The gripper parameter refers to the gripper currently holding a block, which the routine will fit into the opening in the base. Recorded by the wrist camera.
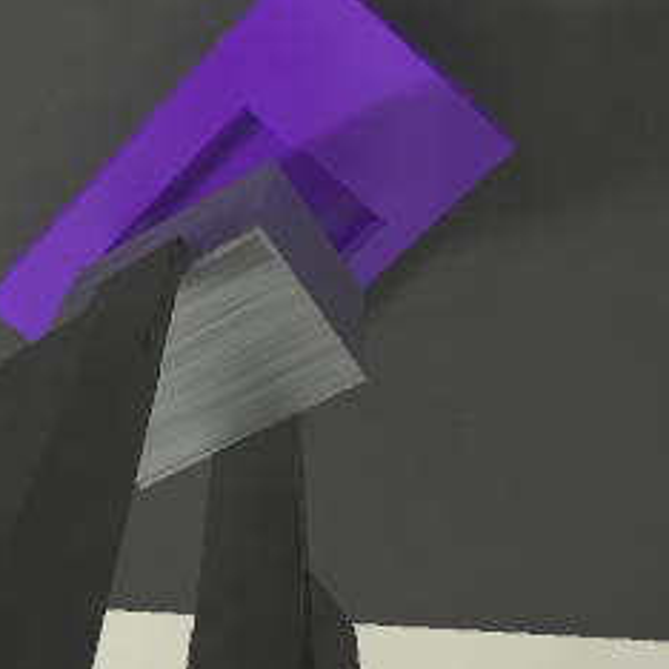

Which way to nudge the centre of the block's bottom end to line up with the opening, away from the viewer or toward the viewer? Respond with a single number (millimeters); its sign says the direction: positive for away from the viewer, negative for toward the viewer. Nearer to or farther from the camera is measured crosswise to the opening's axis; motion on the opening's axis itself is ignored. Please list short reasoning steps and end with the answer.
Leading end at [221, 276], opening at [233, 248]
Gap along the axis ≈ 13.2 mm
Pushed straight in, it lands at [226, 250]
Its miss has a component of 3.0 px away from the viewer
Scale that way ≈ 3.73 px/mm
Offset = 3.0 / 3.73 = 0.8 mm
Final answer: -0.8
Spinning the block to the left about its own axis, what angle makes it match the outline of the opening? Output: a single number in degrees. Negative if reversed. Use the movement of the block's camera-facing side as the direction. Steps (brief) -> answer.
Across its leading end, its midline runs from [177, 216] to [263, 334]
Matched to the opening, that would run from [163, 227] to [277, 324]
So it's rolled about 15° to the right
Final answer: 15
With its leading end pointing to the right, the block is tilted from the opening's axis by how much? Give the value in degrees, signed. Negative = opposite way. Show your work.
Leading end at [221, 276]
30 mm back along its center line: [200, 355]
If it were straight, that would be at [206, 351]
The difference has a component of 5.3 px to the left
At about 5.16 px/mm, that's 5.3 / 5.16 = 1.0 mm
Its back end leans asin(1.0 / 30) = 2° that way, so its leading end points to the right
Final answer: 2
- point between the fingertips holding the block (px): [201, 342]
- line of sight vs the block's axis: 31°
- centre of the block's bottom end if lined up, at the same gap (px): [228, 274]
